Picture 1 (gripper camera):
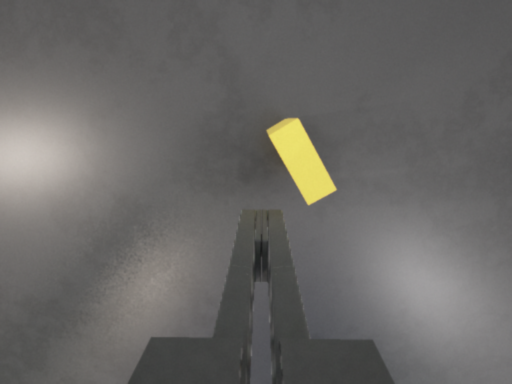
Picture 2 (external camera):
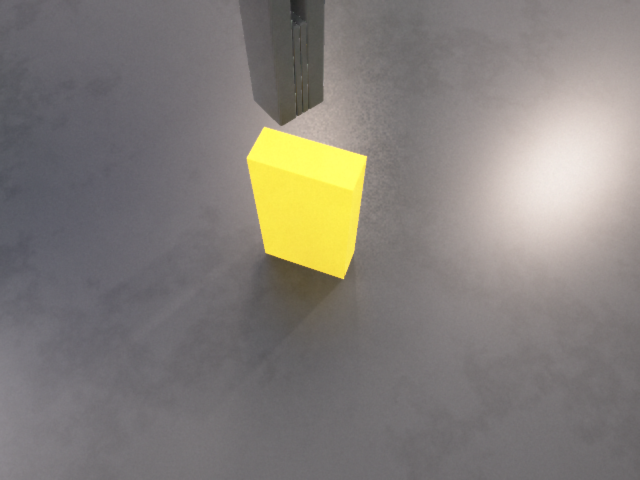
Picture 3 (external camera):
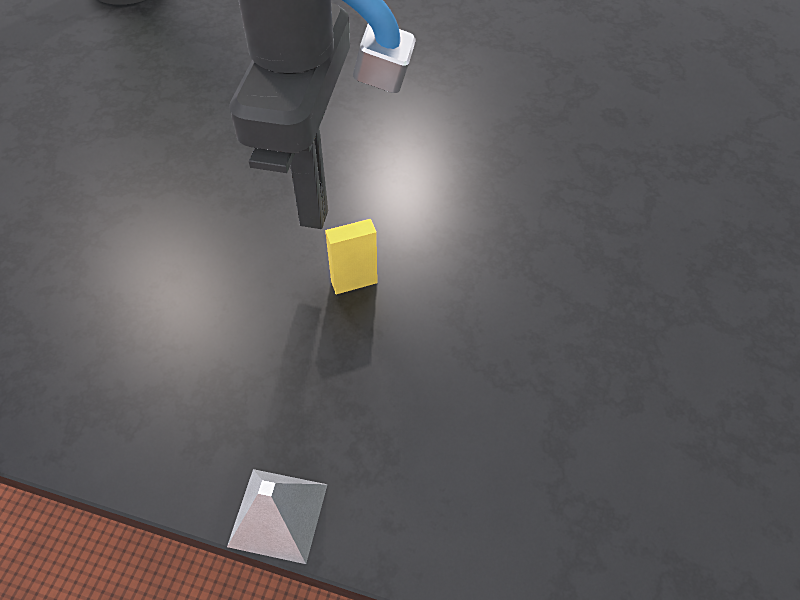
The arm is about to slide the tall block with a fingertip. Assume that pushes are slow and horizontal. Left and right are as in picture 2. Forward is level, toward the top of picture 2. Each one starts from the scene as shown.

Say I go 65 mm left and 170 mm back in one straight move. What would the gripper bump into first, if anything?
The tall block

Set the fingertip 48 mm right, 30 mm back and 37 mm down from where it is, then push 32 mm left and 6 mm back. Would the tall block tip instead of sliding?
No.

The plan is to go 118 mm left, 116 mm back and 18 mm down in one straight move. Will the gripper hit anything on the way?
No

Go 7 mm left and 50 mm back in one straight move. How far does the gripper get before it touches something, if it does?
About 13 mm

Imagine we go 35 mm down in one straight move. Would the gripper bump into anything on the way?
No
